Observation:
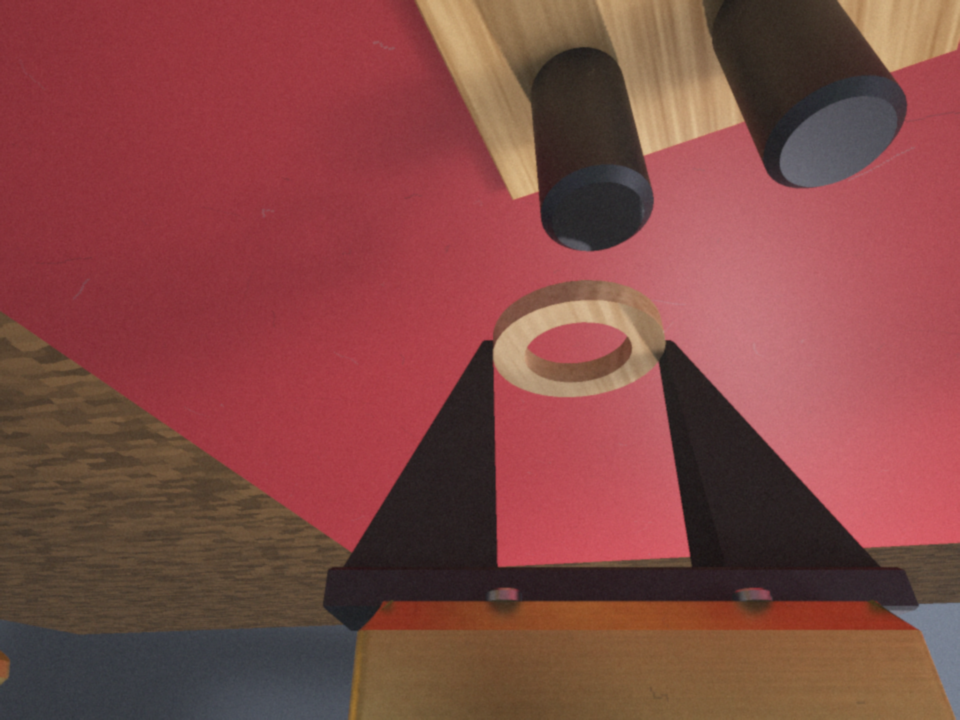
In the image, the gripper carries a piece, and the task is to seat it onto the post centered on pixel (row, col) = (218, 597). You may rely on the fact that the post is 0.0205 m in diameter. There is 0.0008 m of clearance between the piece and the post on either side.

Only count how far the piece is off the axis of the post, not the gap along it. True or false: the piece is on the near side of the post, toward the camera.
False
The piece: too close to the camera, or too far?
Too far
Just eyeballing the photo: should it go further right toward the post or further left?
It should go further right.
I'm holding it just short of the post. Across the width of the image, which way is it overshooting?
To the left.
